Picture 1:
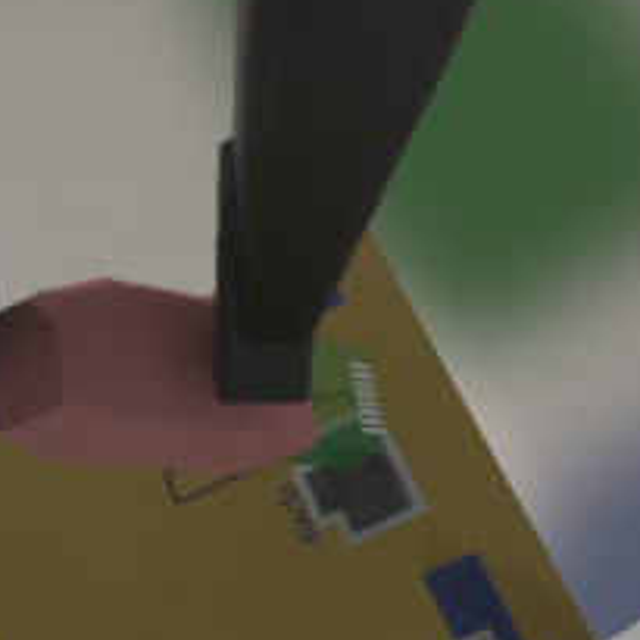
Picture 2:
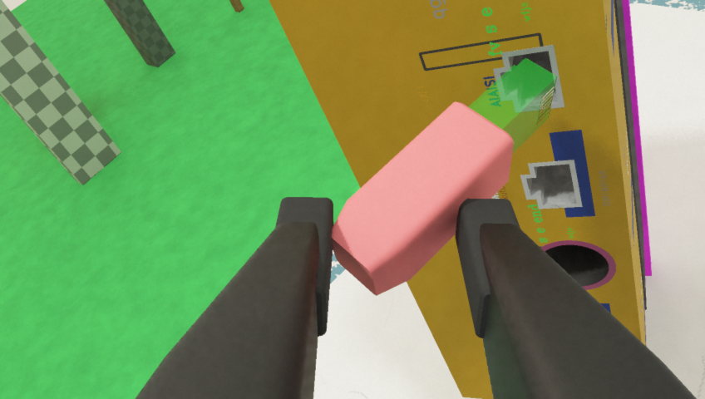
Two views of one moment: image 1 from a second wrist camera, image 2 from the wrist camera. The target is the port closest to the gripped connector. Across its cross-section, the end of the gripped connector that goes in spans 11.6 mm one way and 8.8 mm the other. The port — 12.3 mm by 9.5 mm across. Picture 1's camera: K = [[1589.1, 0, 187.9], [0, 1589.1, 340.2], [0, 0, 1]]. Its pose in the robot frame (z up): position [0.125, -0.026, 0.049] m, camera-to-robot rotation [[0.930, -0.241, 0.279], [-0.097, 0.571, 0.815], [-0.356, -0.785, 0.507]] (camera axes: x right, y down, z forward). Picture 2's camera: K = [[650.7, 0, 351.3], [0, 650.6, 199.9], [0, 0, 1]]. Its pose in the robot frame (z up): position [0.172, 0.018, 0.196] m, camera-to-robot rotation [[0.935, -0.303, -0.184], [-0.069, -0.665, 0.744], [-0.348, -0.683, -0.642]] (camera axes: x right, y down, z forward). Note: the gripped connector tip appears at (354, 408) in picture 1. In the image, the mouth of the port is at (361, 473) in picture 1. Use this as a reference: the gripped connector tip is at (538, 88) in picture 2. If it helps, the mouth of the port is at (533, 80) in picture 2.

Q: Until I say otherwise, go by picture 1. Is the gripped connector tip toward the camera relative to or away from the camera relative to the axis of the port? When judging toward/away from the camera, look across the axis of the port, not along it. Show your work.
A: Picture 1: tip at (354, 408), port at (361, 473)
Picture 2: tip at (538, 88), port at (533, 80)
Let g be the gap along the axis, d the offset away from picture 1's camera, and s the offset to the right in picture 1
s ≈ 1.5 mm
In picture 1 it looks 6.8 mm out along the axis: 0.4 g + 0.92 d - 0.01 s = 6.8
In picture 2 it looks 1.3 mm out along the axis: 0.6 g - 0.79 d - 0.1 s = 1.3
Solving: g = 7.7 mm, d = 4.0 mm
Answer: away
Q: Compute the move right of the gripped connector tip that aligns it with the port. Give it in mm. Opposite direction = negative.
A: -1.5
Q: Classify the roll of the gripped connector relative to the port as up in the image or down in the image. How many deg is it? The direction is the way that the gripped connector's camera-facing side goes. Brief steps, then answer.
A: Across its tip, its midline runs from (345, 356) to (363, 461)
Matched to the port, that would run from (331, 365) to (377, 453)
So it's rolled about 20° down in the image
Answer: down, 20°
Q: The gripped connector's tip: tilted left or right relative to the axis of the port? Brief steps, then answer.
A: Tip at (354, 408)
30 mm back along its center line: (158, 380)
If it were straight, that would be at (309, 270)
The difference has a component of 180.7 px left
At about 10.84 px/mm, that's 180.7 / 10.84 = 16.7 mm
Its back end leans asin(16.7 / 30) = 34° that way, so its tip points right
Answer: right
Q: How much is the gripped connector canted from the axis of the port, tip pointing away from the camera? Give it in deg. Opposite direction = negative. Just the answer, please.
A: 7
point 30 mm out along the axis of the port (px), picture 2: (519, 193)
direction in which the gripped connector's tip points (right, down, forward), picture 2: [0.71, -0.65, 0.27]
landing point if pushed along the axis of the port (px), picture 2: (541, 62)
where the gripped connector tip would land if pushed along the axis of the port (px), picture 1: (363, 437)
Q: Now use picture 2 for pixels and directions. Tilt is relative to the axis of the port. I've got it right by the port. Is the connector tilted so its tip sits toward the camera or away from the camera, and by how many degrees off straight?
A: Tip toward the camera, 12°
